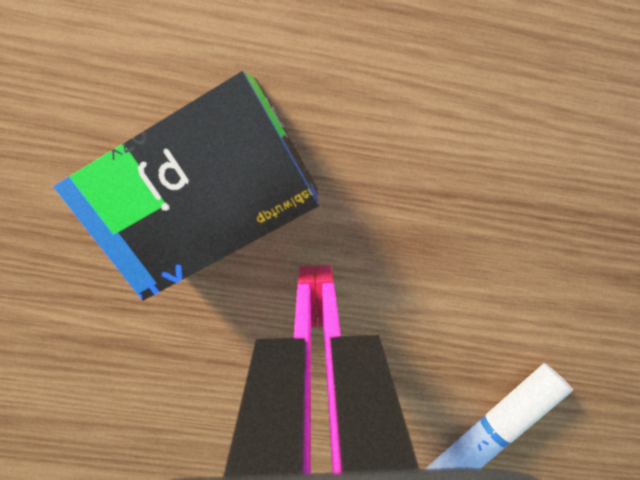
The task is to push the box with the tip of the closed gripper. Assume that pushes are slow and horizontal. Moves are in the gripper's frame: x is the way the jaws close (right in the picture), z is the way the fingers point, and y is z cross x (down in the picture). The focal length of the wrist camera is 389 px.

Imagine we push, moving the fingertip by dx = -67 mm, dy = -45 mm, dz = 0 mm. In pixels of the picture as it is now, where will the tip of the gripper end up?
(145, 192)

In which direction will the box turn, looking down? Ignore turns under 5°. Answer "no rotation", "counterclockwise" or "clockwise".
clockwise

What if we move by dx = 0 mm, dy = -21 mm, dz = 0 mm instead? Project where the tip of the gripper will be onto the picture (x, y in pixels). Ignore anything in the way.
(314, 242)

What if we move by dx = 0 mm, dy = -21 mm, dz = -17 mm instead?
(315, 258)

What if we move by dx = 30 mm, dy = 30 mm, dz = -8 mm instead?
(384, 354)
